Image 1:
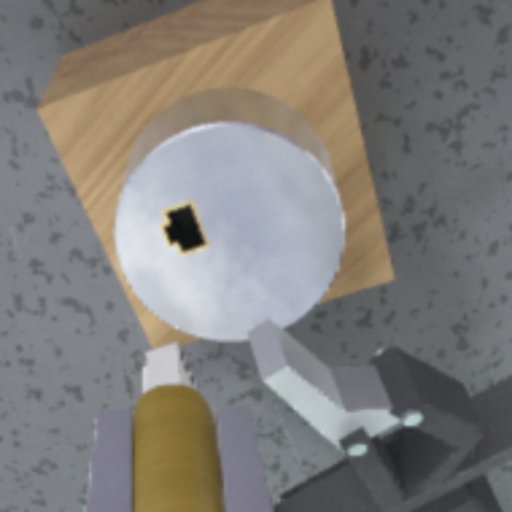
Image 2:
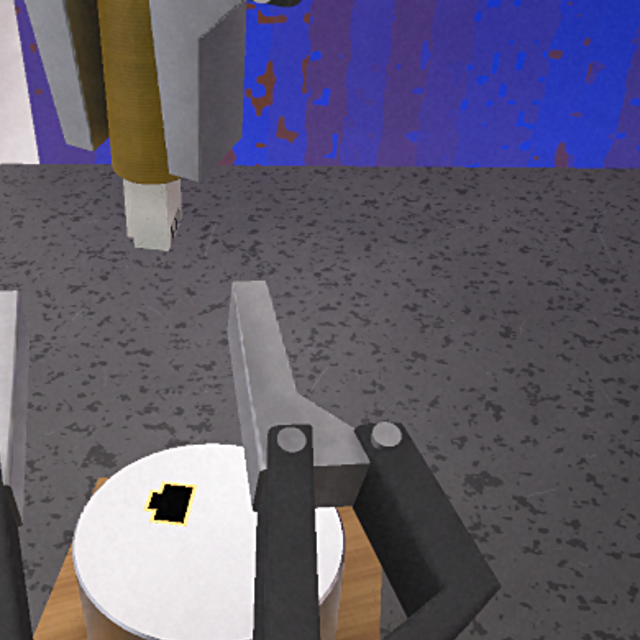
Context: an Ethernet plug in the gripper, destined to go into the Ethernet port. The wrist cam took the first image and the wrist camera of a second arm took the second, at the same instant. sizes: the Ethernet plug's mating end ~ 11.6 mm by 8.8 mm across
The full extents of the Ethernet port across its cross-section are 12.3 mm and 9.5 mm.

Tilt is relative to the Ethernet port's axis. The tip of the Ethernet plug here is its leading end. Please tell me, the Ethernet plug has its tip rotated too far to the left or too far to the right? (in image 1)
Too far to the left.
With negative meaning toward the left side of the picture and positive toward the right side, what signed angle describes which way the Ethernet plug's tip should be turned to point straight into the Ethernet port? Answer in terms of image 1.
+5°
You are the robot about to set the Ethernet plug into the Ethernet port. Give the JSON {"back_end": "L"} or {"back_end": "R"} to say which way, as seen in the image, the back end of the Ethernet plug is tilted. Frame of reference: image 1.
{"back_end": "R"}
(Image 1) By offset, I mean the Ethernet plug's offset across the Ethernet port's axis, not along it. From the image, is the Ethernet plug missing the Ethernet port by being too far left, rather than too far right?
Yes
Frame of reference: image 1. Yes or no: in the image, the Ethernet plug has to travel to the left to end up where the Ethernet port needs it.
No
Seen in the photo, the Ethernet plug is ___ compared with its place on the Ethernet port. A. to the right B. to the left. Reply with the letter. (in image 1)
B
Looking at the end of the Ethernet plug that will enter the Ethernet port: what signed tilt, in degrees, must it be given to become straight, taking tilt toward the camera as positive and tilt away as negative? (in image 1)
-4°
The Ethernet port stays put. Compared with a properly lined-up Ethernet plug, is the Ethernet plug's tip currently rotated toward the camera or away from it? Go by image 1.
The tip is rotated 4° toward the camera.
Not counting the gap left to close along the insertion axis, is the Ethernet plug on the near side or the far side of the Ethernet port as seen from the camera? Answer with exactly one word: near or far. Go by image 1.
near
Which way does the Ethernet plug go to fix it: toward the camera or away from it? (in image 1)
Away from the camera, 2.7 mm.
